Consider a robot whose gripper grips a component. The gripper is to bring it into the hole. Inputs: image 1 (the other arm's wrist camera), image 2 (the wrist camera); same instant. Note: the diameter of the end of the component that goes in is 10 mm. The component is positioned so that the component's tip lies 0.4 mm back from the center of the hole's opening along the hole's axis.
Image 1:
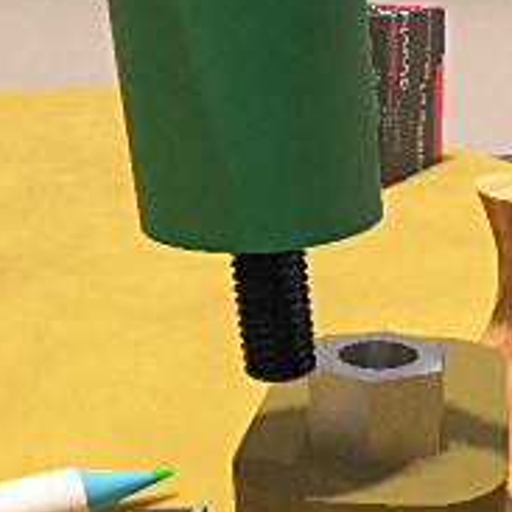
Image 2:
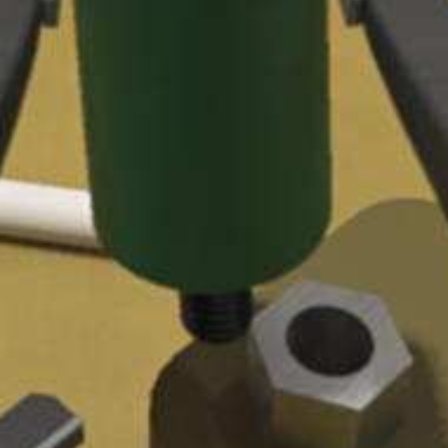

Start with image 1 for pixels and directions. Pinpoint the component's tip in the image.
(281, 369)
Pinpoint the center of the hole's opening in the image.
(378, 354)
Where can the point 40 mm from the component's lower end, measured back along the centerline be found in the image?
(244, 47)
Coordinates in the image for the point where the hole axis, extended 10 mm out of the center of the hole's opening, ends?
(377, 285)
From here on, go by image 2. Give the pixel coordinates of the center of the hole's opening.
(329, 340)
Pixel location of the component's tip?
(216, 316)
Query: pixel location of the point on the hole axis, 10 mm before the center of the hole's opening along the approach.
(335, 285)
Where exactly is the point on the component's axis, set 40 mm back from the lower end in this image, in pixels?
(203, 73)
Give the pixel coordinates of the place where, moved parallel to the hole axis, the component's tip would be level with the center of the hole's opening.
(216, 319)
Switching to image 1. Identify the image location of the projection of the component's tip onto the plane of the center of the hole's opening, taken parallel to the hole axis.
(281, 372)
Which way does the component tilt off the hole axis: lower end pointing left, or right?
Right
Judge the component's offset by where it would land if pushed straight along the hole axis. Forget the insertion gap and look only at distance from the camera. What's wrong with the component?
Too close to the camera.
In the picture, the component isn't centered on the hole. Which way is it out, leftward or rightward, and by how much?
Leftward, 13.5 mm
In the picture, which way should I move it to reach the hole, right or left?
right
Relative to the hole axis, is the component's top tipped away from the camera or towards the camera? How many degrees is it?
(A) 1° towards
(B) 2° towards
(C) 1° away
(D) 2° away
B
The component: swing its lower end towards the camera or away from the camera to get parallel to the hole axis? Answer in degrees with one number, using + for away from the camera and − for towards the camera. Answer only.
-2
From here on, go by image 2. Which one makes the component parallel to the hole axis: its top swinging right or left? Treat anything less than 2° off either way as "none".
Right
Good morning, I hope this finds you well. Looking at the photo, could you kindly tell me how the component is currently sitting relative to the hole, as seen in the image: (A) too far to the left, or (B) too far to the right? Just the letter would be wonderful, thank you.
A
